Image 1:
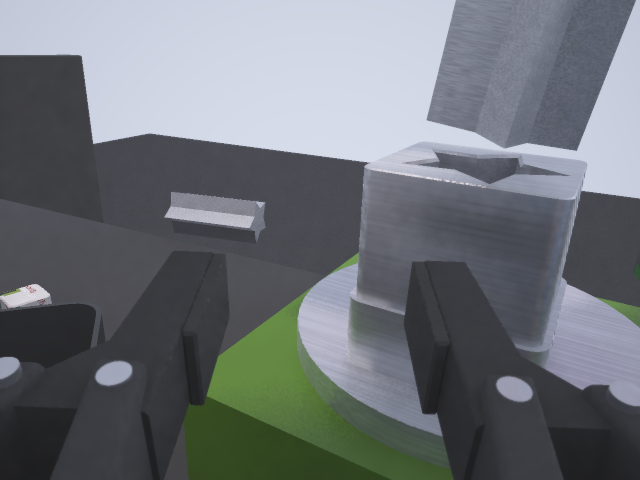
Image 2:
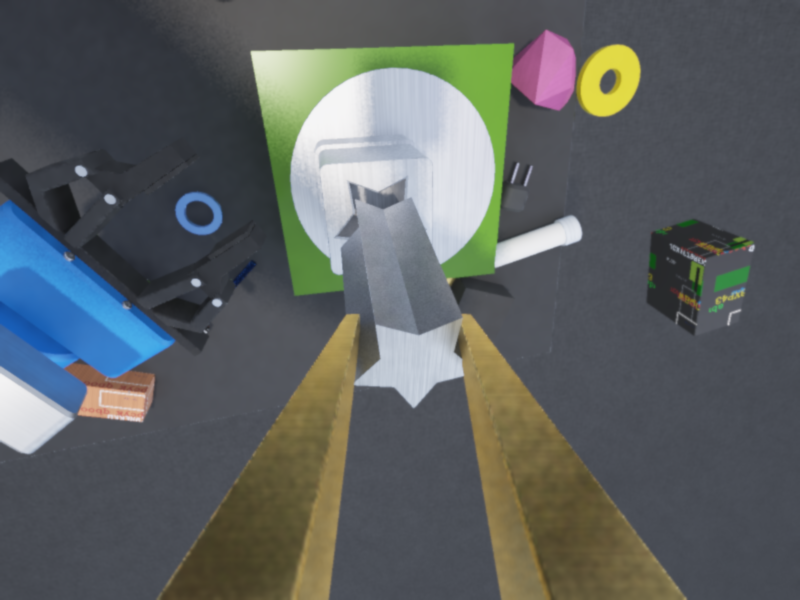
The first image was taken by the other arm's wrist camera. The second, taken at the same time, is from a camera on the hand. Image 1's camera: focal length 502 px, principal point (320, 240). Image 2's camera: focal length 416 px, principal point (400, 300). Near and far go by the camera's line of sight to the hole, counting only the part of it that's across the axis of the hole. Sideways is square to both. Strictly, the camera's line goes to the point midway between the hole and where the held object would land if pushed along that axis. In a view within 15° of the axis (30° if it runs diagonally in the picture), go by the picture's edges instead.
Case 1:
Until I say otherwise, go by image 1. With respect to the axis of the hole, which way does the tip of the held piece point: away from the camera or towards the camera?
away
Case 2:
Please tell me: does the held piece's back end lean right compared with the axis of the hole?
yes
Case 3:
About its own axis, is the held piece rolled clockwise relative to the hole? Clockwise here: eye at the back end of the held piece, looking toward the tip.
yes
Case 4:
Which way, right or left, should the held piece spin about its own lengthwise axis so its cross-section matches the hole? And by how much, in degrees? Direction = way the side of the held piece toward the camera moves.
2 deg right
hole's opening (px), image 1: (481, 163)
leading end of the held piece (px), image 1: (498, 130)
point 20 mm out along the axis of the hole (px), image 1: (491, 96)
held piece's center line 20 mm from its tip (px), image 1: (520, 59)
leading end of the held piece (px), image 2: (383, 232)
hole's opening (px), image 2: (380, 219)
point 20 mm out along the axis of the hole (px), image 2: (386, 232)
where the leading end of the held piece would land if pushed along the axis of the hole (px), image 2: (380, 225)
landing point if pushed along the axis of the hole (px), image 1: (492, 165)
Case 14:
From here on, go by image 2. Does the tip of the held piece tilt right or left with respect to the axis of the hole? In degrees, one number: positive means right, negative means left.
+4
